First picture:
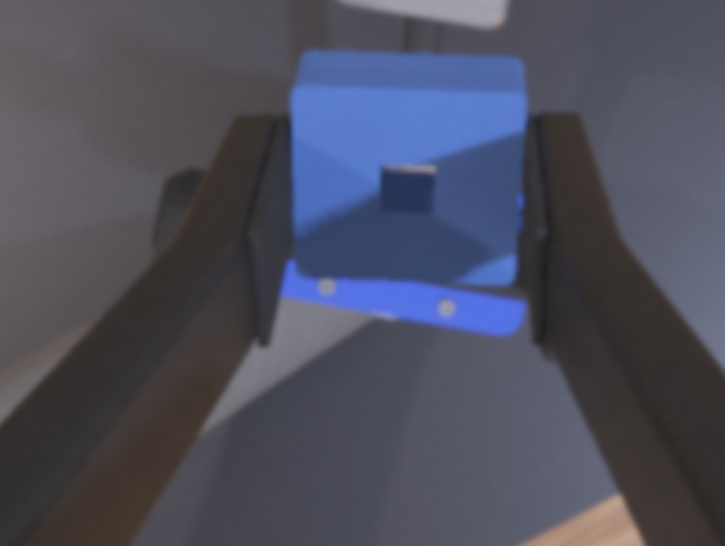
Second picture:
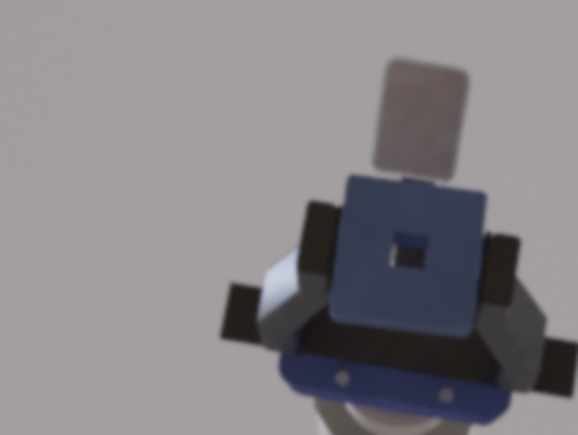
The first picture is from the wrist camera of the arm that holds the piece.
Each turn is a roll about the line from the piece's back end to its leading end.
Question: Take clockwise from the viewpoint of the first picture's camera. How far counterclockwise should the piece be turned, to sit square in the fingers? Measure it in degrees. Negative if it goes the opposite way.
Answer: 2.7
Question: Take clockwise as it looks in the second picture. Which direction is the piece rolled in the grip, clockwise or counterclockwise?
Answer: Counterclockwise
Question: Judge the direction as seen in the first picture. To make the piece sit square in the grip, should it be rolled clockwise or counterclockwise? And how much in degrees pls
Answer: 2.7° counterclockwise
